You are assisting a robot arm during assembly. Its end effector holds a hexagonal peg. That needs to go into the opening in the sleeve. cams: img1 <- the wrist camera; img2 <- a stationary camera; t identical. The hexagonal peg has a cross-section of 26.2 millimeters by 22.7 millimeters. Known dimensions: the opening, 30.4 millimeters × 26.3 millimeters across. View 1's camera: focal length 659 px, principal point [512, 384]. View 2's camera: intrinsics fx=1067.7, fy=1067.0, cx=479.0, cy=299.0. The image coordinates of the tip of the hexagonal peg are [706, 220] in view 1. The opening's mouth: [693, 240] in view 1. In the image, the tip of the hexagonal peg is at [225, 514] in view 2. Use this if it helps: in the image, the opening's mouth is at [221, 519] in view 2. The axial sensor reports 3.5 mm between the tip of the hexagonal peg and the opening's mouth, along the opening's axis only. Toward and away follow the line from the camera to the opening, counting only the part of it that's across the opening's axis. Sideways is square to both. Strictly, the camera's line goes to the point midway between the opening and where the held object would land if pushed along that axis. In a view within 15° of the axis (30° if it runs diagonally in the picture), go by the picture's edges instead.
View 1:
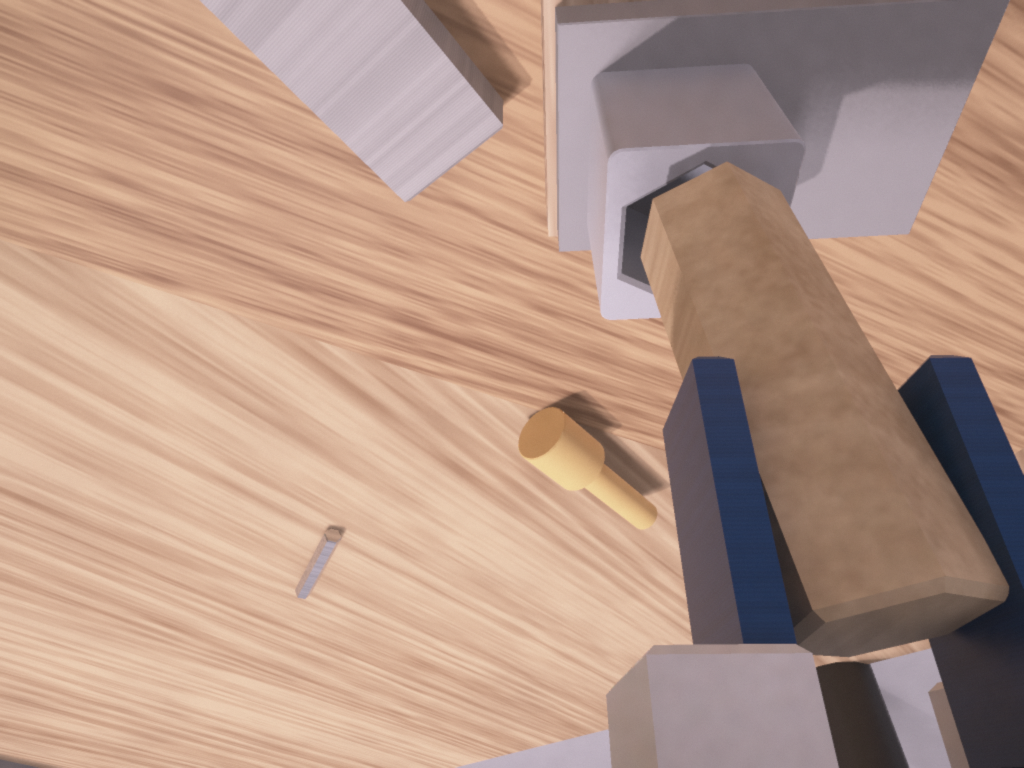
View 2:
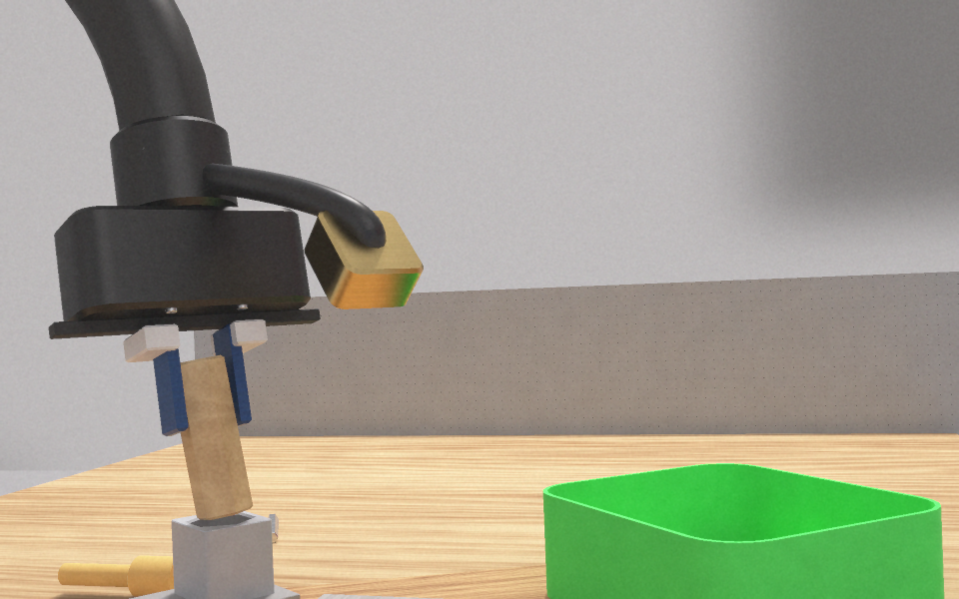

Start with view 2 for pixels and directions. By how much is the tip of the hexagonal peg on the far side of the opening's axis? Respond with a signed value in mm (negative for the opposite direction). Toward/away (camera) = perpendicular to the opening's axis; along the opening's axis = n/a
-6.2
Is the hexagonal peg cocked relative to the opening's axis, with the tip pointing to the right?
yes
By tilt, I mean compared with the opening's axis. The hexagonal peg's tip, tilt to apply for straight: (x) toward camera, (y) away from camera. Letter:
y
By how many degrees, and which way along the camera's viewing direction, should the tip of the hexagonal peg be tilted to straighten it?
4.1° away from the camera
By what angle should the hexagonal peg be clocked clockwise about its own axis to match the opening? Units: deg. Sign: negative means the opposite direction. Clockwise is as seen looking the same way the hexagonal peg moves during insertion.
-3.2
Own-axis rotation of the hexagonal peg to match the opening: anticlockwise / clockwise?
anticlockwise
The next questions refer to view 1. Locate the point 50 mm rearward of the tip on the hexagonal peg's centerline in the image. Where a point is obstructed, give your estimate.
[812, 456]
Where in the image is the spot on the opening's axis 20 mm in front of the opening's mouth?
[716, 306]
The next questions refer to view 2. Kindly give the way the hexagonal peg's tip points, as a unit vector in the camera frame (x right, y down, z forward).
[0.20, 0.98, -0.02]
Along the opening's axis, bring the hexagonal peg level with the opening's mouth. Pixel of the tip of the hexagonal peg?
[225, 521]
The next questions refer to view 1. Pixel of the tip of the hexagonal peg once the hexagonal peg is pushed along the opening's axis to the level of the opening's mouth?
[702, 210]
